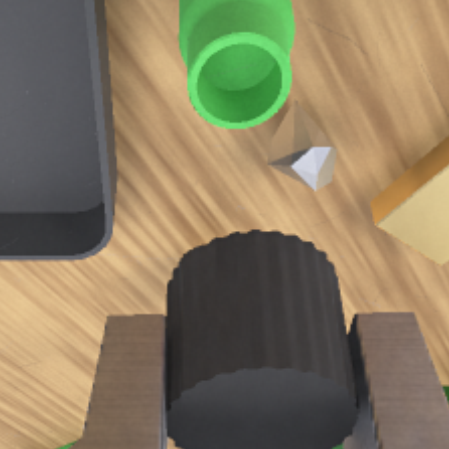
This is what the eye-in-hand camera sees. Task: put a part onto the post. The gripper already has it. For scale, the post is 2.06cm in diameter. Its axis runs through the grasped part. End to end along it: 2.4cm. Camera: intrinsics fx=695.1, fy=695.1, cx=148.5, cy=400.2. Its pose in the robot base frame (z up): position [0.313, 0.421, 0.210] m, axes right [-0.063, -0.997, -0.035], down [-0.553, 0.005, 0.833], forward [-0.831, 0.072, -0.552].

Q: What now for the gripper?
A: It's lined up and straight, so push it straight on.
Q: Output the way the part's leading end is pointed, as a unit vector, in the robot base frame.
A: [0.00, 0.01, -1.00]
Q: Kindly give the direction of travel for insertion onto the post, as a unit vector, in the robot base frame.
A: [0.00, 0.00, -1.00]
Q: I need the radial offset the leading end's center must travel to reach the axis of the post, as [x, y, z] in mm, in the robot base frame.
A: [0.0, -0.2, 0.0]
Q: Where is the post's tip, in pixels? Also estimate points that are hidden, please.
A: (239, 85)
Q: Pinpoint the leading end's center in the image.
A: (250, 293)
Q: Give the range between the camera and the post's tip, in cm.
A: 15.2 cm
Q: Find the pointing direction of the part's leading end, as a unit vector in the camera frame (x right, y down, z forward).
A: [0.03, -0.83, 0.55]
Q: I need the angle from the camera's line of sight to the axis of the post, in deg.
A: 32°
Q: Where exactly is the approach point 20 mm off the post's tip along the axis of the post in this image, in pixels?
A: (243, 149)
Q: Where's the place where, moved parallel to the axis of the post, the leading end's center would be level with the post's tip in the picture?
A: (238, 85)
